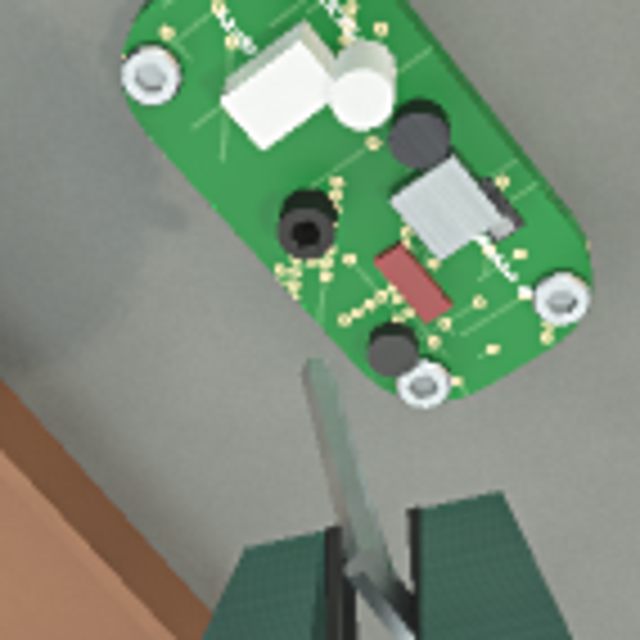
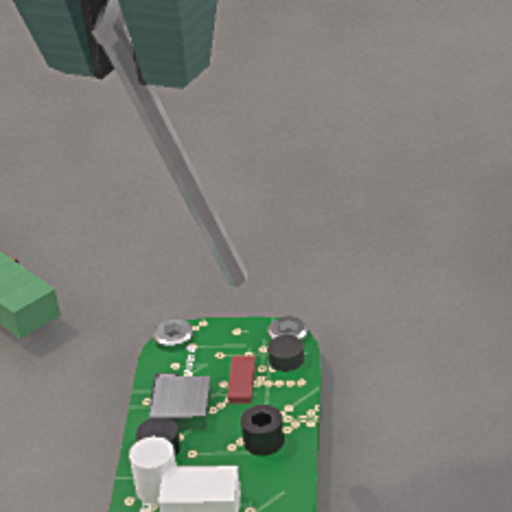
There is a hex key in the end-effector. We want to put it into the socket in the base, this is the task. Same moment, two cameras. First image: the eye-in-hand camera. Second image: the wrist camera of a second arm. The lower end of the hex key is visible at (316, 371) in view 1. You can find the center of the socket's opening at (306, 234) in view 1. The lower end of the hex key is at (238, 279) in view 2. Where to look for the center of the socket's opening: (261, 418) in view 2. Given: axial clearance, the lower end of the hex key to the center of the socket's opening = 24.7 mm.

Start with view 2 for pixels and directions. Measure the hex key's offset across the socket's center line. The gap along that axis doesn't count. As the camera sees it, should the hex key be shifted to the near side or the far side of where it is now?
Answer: the near side

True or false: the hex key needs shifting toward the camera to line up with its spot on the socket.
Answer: True

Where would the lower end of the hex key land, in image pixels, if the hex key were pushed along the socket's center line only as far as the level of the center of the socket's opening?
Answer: (253, 406)

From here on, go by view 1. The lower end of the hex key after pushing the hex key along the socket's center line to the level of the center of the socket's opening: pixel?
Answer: (331, 245)

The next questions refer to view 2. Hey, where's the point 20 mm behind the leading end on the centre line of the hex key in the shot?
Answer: (183, 173)

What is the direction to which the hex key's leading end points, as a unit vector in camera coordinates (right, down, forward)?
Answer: [0.30, 0.68, 0.67]

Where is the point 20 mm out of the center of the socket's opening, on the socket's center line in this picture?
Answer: (250, 317)

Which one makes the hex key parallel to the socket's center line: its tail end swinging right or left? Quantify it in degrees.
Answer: 16° right

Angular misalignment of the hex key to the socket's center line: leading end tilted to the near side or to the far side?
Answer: far side

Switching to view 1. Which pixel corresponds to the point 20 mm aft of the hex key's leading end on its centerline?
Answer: (338, 451)

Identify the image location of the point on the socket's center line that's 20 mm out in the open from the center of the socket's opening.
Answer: (290, 333)

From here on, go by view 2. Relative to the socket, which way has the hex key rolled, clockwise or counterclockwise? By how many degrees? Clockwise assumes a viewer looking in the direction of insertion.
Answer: Unclear from this view: somewhere between 25° clockwise and 11° counterclockwise. I'd look again from closer, or from another side.
